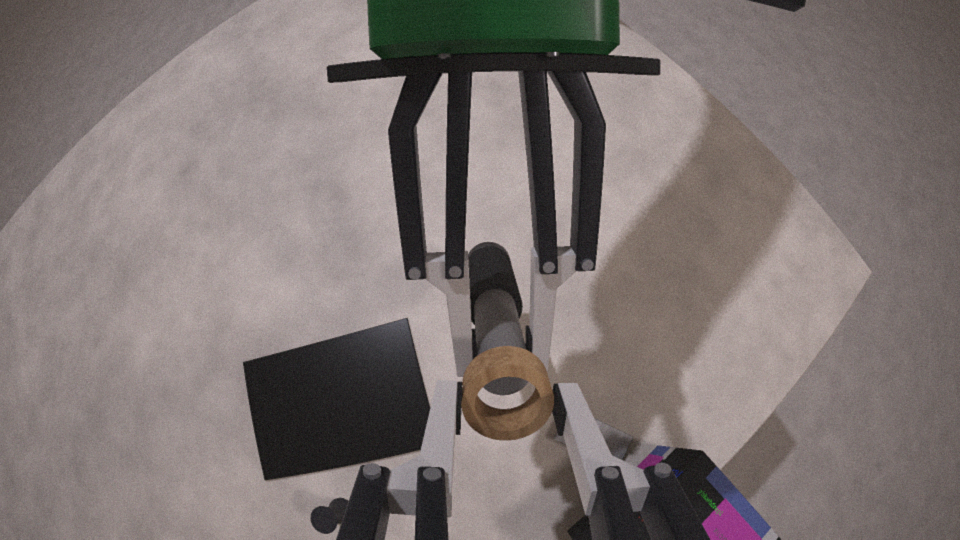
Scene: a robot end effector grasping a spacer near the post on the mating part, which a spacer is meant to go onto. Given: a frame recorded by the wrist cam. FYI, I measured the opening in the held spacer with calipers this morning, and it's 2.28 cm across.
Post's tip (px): (504, 373)
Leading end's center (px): (505, 383)
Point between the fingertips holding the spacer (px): (507, 393)
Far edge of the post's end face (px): (507, 394)
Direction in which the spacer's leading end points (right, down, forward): [-0.02, -0.30, 0.95]
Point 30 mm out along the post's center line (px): (511, 421)
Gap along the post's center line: 13 mm
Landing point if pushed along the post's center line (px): (502, 364)

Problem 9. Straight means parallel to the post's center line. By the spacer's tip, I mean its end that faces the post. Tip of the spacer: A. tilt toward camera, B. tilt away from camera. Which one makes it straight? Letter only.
A

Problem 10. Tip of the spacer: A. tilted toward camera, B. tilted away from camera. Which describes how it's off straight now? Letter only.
B

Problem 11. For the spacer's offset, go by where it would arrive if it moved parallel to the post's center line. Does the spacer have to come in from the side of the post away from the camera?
No
